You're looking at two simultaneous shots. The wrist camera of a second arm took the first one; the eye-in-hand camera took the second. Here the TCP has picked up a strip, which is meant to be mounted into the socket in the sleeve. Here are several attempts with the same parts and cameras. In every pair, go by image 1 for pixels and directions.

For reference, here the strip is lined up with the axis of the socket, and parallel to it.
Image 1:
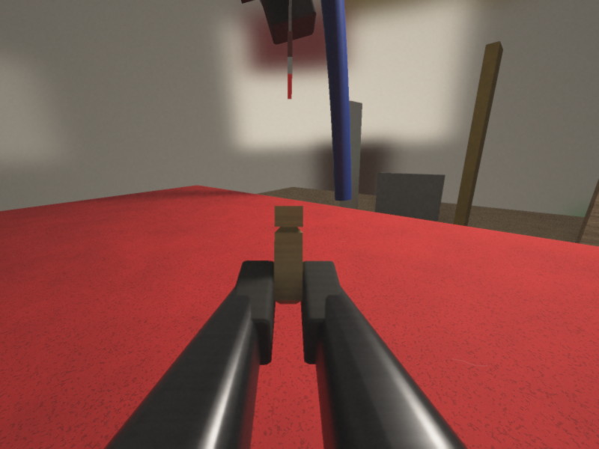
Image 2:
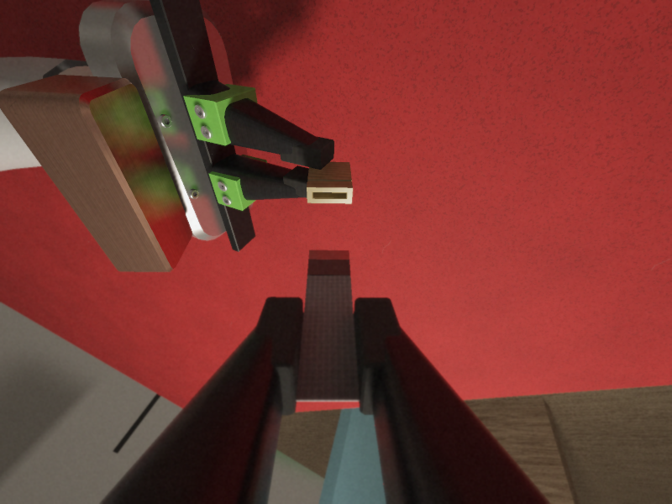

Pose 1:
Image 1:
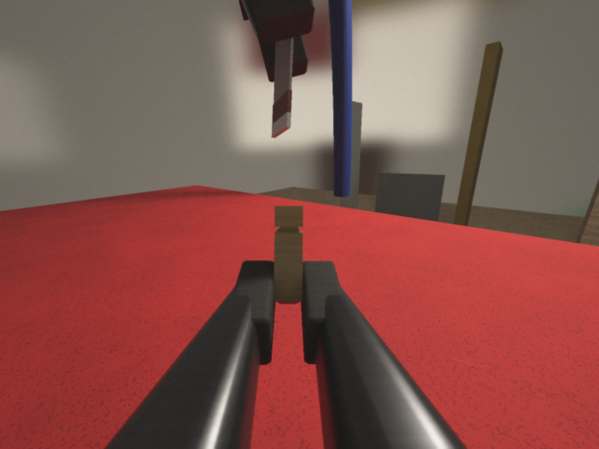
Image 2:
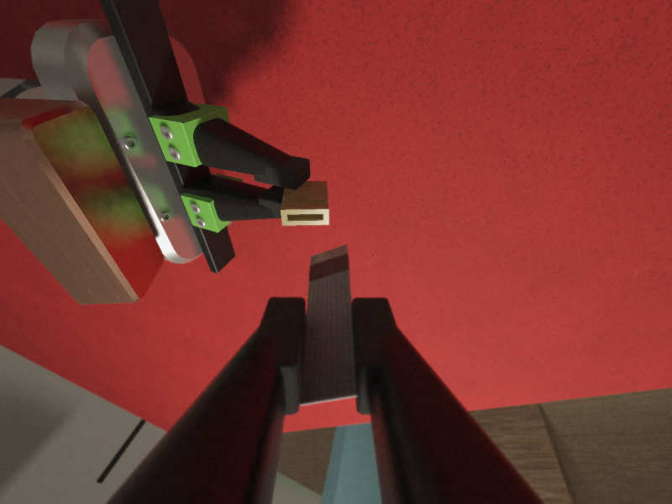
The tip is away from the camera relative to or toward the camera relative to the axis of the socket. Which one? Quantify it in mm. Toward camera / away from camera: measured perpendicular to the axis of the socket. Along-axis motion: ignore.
Away, 8 mm

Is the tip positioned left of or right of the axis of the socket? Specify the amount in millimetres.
Left, 3 mm

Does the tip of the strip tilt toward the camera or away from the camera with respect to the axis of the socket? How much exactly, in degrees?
Away, 3°

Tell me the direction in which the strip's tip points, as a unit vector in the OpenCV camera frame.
[-0.05, 1.00, 0.09]

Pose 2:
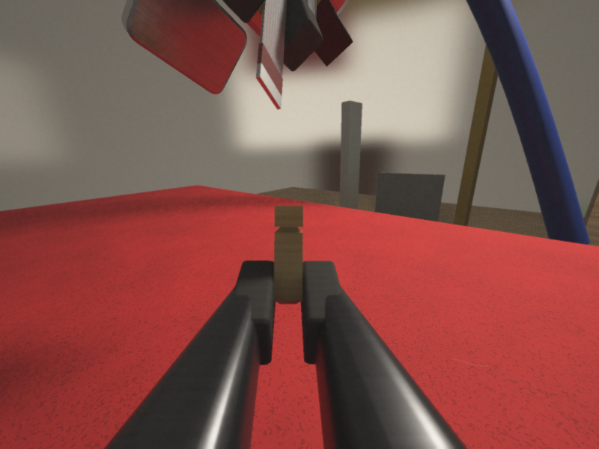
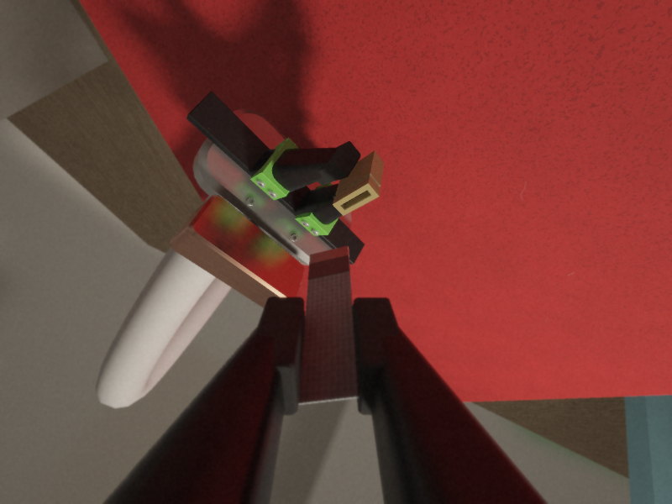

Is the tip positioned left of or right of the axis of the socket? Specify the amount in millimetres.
Left, 5 mm

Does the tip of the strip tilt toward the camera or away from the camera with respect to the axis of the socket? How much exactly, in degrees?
Toward, 13°

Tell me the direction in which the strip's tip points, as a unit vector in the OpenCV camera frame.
[-0.04, 0.98, -0.19]
